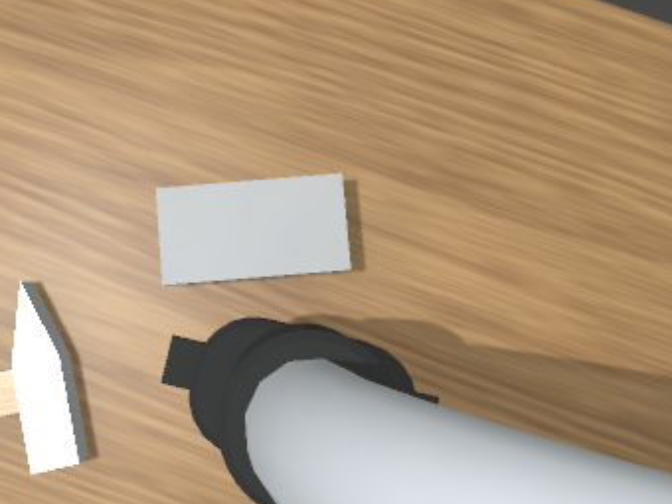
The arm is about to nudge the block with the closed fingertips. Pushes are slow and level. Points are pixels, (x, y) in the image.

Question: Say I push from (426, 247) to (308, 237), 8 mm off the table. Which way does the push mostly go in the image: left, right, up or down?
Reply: left

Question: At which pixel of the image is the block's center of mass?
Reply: (253, 231)

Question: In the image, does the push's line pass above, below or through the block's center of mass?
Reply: Through it

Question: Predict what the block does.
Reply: It slides along with almost no turn.
